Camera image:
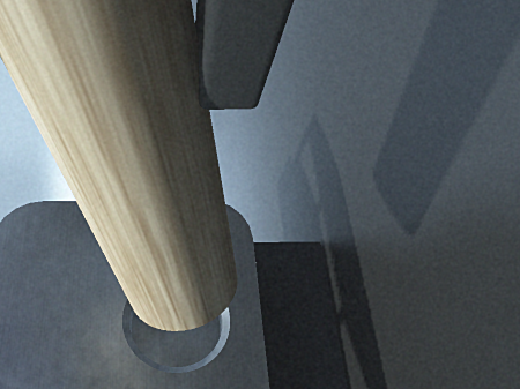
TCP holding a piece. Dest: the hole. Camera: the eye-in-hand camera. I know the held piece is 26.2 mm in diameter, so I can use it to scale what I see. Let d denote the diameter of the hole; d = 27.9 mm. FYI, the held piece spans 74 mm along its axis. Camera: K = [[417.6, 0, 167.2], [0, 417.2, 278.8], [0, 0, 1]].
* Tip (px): [182, 283]
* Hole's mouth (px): [176, 318]
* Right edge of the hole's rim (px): [223, 322]
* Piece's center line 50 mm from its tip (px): [112, 78]
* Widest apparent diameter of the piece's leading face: 110 px
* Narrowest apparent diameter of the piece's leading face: 85 px
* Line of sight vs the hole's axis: 18 degrees
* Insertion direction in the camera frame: [0.00, 0.40, 0.92]
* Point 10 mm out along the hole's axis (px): [177, 307]
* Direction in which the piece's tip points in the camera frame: [0.23, 0.61, 0.76]
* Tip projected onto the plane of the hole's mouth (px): [179, 318]
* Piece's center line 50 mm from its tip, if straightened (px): [196, 130]
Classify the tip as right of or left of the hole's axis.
Right
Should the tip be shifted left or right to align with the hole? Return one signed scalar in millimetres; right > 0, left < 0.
-1
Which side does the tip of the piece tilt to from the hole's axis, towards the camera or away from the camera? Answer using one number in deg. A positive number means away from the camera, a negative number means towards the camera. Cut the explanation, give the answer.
-14
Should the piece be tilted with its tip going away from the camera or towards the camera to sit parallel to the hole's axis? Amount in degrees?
Away, 14 degrees
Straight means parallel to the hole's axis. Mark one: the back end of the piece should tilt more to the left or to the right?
right
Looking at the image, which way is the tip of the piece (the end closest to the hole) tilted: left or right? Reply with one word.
right
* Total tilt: 20 degrees
